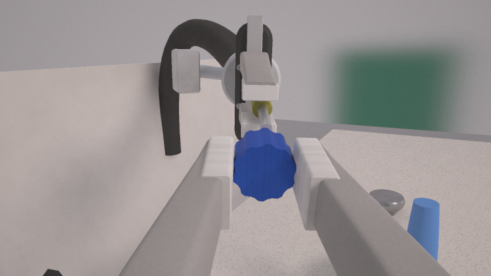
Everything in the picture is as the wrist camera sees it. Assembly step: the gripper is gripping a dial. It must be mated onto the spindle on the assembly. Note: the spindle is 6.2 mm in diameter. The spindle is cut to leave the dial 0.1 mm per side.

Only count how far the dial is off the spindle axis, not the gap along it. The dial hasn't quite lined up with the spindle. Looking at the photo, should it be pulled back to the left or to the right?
It should be pulled back to the right.
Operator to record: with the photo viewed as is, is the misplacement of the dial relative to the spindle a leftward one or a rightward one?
Leftward
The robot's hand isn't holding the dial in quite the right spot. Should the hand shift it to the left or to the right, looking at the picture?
It should shift it to the right.
